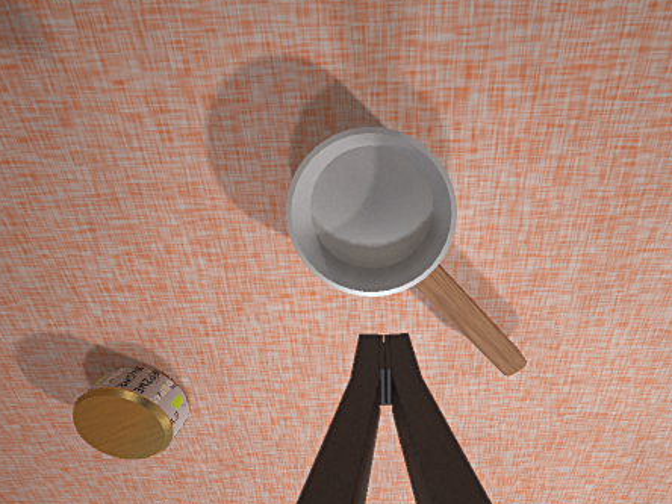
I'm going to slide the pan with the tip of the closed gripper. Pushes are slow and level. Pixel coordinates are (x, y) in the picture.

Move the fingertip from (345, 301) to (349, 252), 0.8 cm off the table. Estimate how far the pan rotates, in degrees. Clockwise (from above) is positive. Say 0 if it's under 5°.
10
